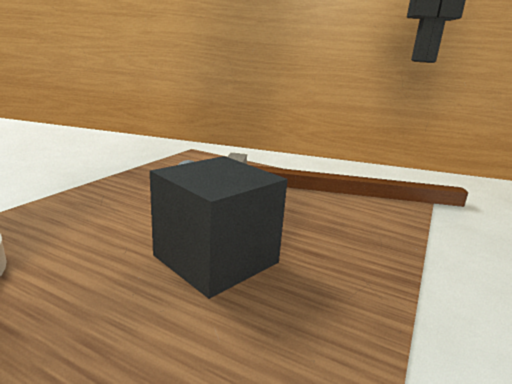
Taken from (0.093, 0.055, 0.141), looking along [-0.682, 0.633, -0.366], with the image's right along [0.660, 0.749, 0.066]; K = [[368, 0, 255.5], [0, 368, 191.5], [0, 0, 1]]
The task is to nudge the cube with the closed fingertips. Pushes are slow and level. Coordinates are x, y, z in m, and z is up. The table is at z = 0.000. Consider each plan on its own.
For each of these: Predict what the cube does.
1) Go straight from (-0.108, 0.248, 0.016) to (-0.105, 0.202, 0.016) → It slides, and turns counterclockwise by about 40° (seen from above).
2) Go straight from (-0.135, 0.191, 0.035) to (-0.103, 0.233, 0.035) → It slides, and turns clockwise by about 30° (seen from above).
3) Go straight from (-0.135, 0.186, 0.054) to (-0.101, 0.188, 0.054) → It slides along with almost no turn.
